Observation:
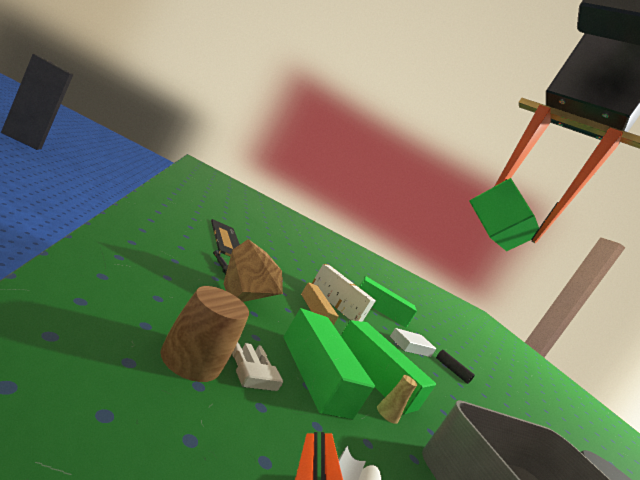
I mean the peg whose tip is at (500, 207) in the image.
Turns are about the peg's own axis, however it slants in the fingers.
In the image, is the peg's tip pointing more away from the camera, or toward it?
Toward
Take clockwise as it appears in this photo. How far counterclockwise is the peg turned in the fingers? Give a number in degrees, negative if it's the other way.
-31
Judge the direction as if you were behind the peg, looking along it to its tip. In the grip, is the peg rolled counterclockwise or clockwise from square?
Counterclockwise
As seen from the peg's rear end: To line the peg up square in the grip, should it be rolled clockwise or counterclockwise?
Clockwise
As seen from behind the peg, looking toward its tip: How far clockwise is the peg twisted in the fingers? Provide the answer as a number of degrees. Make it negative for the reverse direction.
-31
